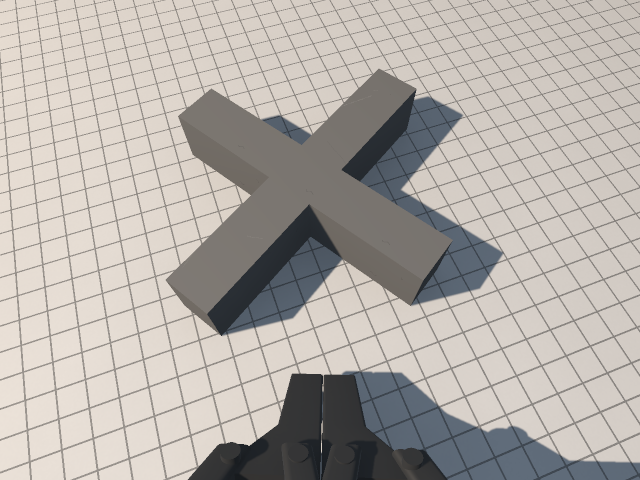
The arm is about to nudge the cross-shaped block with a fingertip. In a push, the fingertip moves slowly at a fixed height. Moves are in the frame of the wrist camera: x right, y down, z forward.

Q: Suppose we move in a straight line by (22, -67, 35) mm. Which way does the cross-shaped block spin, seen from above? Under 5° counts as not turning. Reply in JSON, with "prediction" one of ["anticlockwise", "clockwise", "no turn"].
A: {"prediction": "anticlockwise"}

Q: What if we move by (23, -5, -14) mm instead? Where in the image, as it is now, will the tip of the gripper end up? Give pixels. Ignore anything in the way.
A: (414, 388)

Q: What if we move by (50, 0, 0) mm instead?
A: (500, 390)

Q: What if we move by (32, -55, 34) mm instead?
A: (411, 206)

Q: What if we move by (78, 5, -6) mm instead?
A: (612, 416)

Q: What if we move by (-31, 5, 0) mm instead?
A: (213, 409)
